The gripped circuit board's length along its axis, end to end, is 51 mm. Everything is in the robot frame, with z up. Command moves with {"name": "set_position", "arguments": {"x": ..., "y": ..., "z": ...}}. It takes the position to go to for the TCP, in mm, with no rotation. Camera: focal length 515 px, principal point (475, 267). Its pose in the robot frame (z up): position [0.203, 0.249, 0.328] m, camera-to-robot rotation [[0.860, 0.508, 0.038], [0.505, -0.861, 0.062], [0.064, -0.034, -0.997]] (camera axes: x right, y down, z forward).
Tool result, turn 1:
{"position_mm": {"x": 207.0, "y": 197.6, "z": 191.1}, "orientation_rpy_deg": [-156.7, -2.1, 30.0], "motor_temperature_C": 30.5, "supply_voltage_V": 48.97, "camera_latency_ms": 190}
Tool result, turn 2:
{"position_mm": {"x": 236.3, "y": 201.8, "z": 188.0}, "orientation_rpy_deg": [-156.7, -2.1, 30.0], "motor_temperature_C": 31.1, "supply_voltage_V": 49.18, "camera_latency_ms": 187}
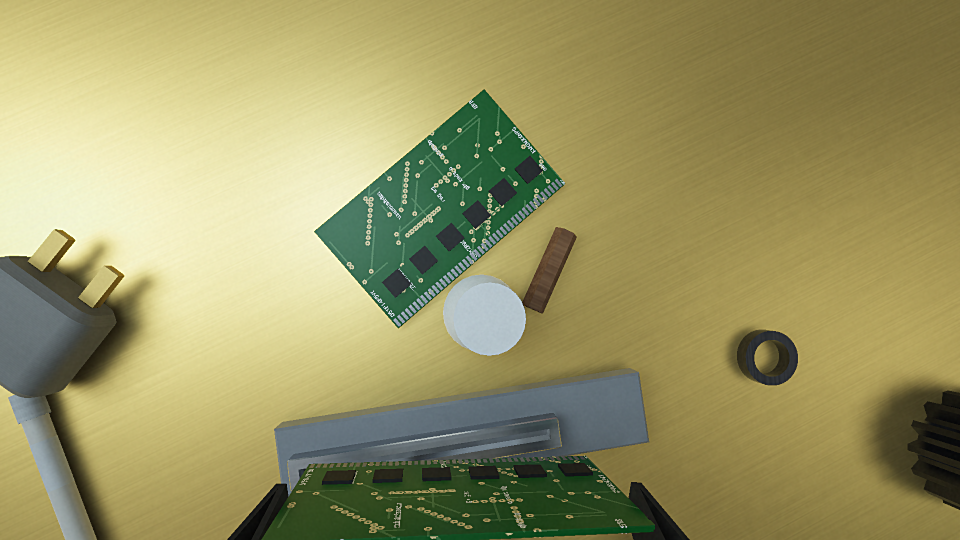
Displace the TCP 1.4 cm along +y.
{"name": "set_position", "arguments": {"x": 236.3, "y": 215.8, "z": 188.0}}

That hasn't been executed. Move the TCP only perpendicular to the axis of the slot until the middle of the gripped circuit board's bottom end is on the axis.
{"name": "set_position", "arguments": {"x": 231.0, "y": 193.8, "z": 188.0}}

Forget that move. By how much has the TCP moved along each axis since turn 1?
{"x": 29.3, "y": 4.2, "z": -3.1}
